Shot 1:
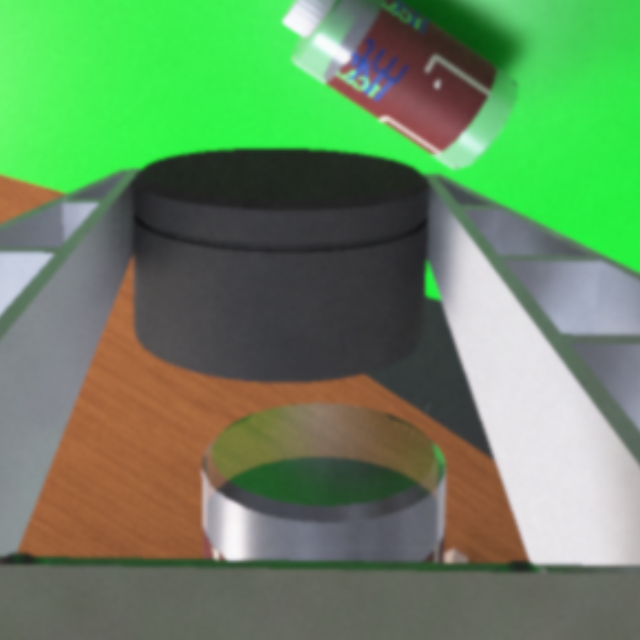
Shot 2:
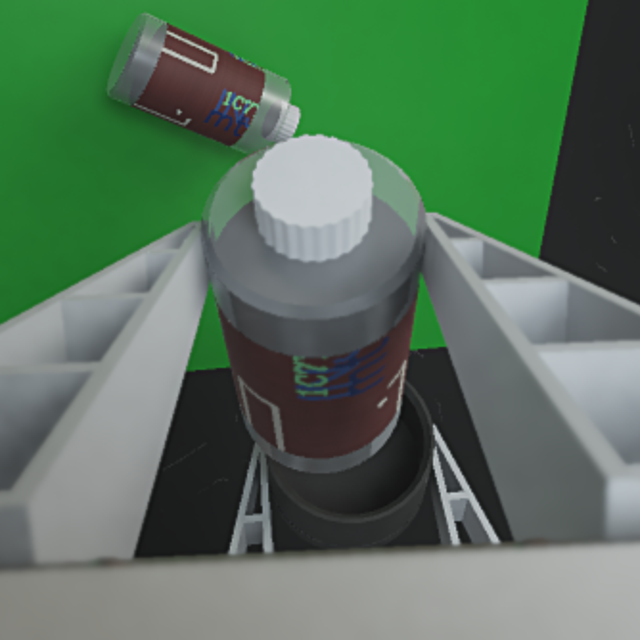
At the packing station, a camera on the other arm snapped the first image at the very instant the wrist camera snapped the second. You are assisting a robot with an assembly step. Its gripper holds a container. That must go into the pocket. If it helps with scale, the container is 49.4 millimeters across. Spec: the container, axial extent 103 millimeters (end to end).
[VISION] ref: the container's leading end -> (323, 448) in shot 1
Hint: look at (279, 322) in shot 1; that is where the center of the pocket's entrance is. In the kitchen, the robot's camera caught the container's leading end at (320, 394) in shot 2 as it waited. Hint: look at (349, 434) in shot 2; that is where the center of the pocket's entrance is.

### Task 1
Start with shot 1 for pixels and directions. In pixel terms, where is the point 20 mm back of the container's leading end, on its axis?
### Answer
(323, 541)
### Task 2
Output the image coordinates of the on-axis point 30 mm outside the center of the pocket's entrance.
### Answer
(277, 464)
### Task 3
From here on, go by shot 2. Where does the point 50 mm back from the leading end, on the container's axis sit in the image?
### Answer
(317, 312)
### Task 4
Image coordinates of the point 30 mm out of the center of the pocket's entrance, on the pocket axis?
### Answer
(351, 391)
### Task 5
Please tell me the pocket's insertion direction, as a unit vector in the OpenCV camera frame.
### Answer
[0.00, 0.68, 0.73]
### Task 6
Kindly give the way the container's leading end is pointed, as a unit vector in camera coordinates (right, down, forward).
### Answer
[0.01, 0.64, 0.77]
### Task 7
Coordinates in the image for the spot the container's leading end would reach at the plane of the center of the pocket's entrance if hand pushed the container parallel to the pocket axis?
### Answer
(321, 433)
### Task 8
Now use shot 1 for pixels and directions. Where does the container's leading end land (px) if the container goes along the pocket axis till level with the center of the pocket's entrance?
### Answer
(325, 320)
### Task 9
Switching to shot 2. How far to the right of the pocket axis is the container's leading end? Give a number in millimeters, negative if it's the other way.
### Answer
-9.4
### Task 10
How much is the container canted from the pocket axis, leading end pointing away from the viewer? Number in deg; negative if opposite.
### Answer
3
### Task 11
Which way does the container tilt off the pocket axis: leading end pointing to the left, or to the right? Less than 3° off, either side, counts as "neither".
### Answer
neither
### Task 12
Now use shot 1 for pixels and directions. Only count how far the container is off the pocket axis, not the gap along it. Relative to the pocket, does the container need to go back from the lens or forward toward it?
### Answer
Forward toward the lens, 1.7 mm.
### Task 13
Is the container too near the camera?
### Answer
No
